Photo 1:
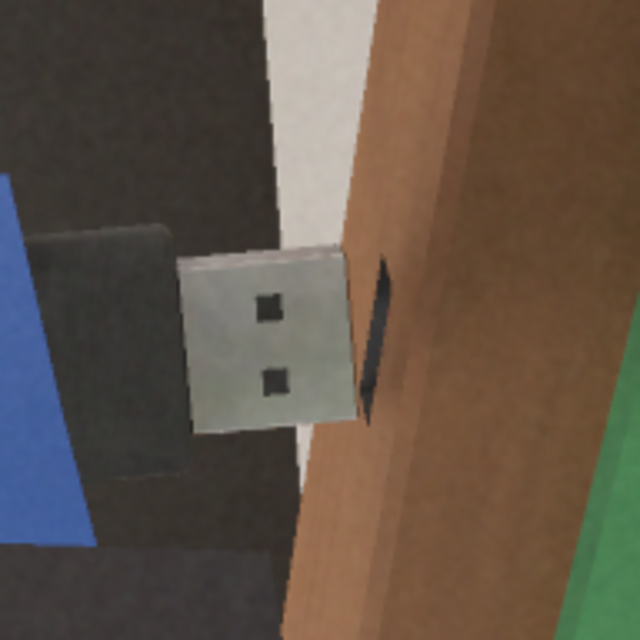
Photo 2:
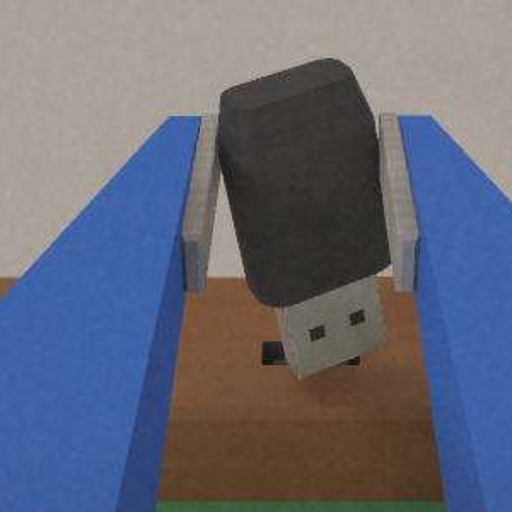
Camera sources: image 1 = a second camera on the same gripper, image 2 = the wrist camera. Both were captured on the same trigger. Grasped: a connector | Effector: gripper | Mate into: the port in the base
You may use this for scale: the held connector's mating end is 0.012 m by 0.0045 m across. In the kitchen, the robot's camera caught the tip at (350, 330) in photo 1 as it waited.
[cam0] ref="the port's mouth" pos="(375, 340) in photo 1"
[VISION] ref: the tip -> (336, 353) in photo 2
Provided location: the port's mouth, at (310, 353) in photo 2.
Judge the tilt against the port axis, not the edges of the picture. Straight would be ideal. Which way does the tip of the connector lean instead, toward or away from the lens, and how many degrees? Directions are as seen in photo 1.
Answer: Toward the lens, 5.3°
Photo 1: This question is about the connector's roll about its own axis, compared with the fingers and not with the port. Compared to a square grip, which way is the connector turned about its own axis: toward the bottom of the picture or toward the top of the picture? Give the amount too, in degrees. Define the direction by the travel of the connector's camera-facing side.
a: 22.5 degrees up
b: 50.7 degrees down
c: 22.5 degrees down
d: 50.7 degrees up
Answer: a
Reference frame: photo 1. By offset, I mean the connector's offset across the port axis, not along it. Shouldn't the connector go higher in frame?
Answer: No
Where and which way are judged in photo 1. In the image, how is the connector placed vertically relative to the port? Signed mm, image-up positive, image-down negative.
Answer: +1 mm
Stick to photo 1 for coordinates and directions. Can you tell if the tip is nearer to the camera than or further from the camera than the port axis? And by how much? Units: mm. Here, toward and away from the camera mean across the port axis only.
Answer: 5 mm nearer
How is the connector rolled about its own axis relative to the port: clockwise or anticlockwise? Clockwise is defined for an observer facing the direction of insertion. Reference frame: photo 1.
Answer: Anticlockwise
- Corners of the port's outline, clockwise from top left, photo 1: (382, 249), (392, 287), (368, 430), (359, 390)
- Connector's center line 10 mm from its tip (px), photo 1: (209, 344)
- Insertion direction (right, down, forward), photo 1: [1.00, 0.04, 0.06]
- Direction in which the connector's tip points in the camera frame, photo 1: [0.99, -0.10, -0.03]
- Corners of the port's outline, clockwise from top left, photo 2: (262, 341), (358, 341), (360, 365), (260, 365)
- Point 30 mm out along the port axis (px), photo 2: (311, 143)
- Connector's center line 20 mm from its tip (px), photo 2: (311, 215)
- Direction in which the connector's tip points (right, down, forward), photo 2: [0.17, 0.87, 0.46]
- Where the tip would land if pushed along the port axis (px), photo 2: (336, 371)
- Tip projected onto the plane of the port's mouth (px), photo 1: (388, 332)
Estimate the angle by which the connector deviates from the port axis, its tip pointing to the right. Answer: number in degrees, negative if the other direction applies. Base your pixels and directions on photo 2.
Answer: 9.4
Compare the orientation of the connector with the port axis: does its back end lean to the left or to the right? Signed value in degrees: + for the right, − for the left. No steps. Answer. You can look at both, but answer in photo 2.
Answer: -9.4
